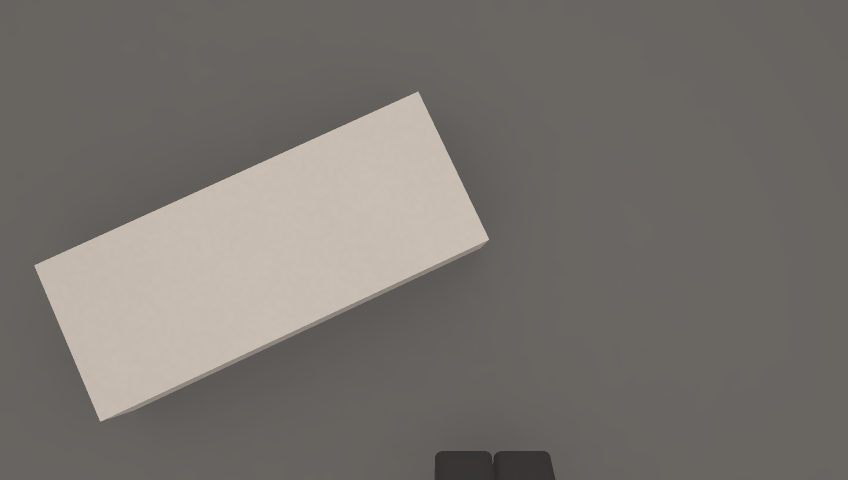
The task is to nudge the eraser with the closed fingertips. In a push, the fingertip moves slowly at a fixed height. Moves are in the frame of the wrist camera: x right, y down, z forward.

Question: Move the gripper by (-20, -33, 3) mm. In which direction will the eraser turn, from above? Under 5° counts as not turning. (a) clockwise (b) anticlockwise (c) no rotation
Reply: b

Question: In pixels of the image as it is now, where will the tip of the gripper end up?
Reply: (331, 205)

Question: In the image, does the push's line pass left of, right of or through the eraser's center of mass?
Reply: Right of it
